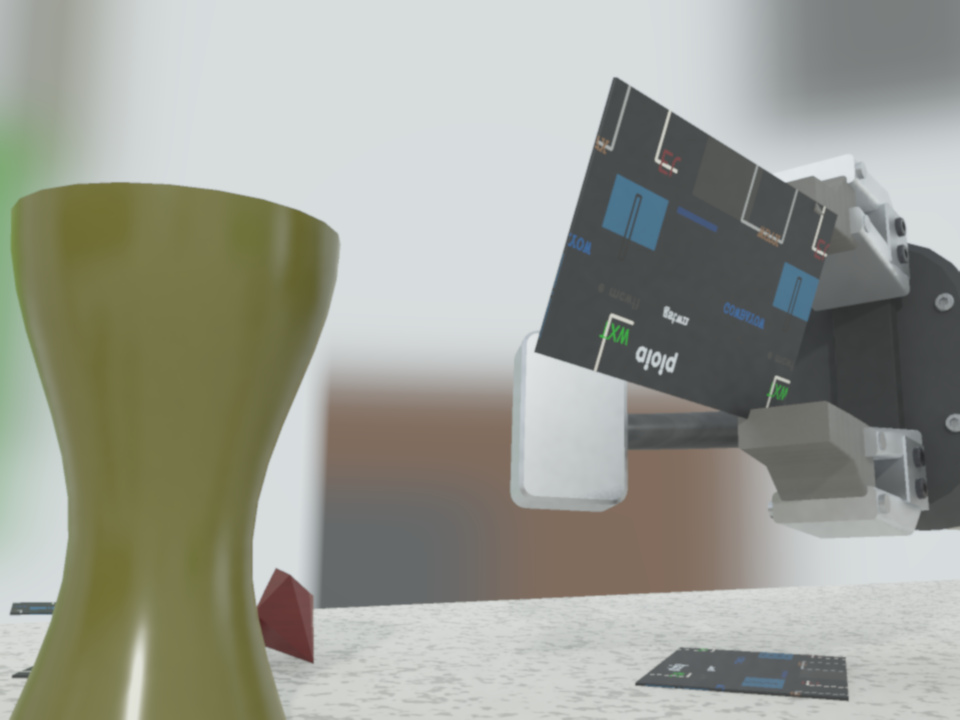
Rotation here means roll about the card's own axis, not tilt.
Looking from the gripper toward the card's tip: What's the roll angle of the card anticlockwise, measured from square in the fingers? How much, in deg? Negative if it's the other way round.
+21

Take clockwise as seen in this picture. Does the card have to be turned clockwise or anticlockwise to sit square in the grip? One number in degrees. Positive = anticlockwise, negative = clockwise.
+21

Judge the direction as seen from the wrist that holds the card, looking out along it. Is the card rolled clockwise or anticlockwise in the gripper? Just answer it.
anticlockwise

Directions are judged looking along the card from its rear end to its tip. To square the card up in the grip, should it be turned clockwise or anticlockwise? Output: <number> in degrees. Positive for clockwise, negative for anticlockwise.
+21
